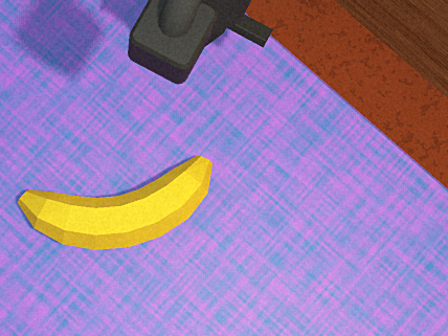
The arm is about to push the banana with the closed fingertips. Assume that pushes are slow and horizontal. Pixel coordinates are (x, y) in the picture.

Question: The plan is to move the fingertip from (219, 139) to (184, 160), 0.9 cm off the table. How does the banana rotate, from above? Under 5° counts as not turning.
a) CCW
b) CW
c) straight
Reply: c
